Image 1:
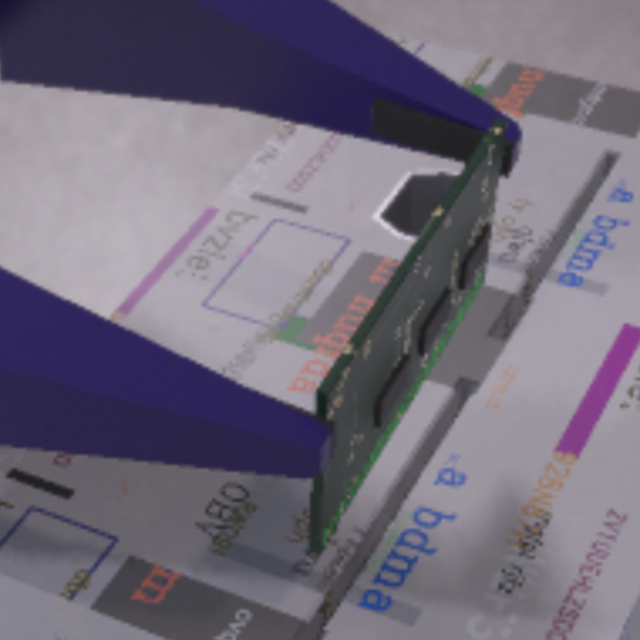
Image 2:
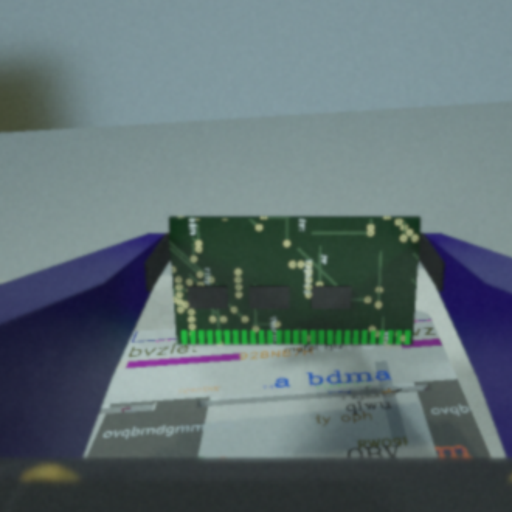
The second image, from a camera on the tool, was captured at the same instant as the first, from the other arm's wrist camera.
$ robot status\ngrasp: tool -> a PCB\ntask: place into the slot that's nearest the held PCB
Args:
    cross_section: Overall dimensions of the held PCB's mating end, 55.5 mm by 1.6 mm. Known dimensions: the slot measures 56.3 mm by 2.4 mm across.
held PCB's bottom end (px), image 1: (402, 408)
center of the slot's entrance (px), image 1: (393, 501)
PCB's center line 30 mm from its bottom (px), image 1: (418, 251)
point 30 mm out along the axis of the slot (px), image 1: (396, 339)
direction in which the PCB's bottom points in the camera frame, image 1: [0.00, 0.71, 0.70]
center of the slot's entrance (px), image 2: (313, 394)
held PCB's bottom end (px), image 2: (294, 344)
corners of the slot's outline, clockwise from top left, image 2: (200, 399), (426, 383), (428, 389), (199, 405)
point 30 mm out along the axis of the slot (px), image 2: (303, 285)
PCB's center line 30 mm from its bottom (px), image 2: (294, 221)
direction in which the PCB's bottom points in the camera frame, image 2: [0.00, 0.96, 0.29]
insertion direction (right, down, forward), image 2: [0.08, 0.92, 0.38]
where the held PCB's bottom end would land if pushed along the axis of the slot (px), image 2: (299, 396)
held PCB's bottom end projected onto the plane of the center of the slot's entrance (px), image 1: (400, 485)

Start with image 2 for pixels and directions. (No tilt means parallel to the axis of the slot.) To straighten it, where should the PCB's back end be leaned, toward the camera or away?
It should be leaned toward the camera.

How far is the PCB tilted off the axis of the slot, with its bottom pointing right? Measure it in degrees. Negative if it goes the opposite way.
-5

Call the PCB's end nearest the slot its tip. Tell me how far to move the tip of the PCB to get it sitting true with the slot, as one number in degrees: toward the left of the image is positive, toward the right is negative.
-5°

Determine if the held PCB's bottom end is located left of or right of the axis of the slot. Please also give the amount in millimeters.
left, 3.3 mm

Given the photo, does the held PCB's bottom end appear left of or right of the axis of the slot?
left
